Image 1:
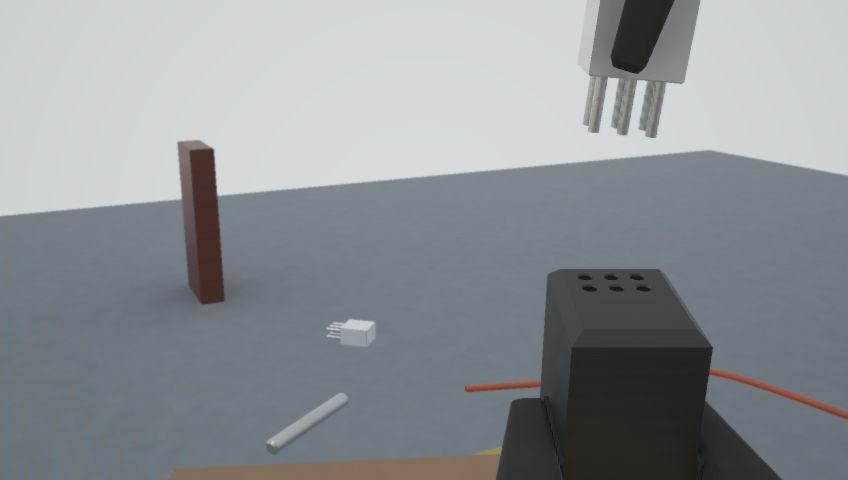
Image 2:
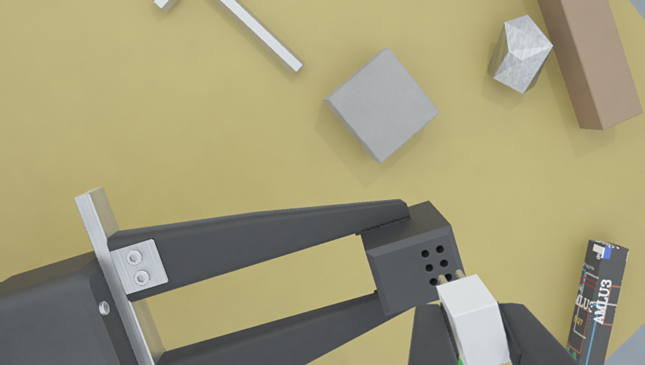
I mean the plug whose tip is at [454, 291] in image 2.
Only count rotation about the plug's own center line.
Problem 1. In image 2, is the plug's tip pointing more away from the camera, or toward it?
Away
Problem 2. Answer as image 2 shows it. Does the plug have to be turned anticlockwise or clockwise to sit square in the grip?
Clockwise
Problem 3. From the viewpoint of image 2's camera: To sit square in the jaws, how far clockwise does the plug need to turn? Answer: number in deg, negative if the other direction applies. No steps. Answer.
16.3
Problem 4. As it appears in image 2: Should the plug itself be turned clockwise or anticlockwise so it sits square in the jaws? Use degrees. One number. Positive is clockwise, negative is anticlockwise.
16.3
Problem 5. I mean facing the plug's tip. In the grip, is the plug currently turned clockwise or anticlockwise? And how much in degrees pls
Clockwise, 16.3°
